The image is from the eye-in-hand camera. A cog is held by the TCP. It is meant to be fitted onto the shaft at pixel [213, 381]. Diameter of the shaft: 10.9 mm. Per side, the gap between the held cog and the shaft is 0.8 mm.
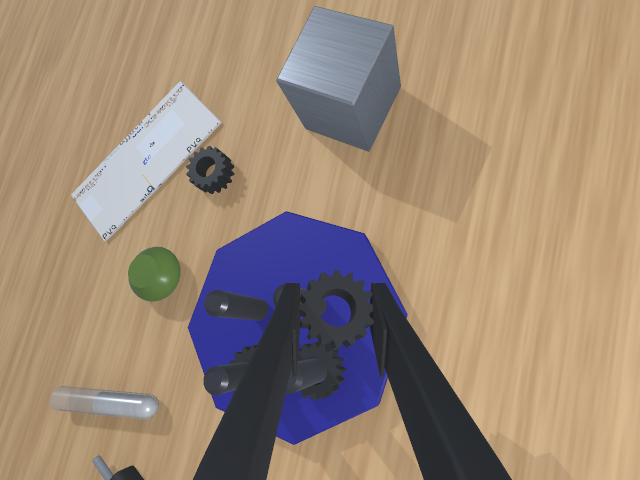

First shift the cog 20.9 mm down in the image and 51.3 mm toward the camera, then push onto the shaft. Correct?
Not yet. That move goes the wrong way. Swing the cog's rear end 4° down in the image and 20° away from the camera, pivoting on its leading end. Shift the cog 20.9 mm down in the image and 51.3 mm away from the camera. Then push it straight on.
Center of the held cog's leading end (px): [333, 312]
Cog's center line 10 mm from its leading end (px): [337, 308]
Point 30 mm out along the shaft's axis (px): [166, 391]
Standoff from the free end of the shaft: 7.1 mm
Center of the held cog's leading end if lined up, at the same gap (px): [203, 383]
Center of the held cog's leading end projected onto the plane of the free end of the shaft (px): [337, 313]
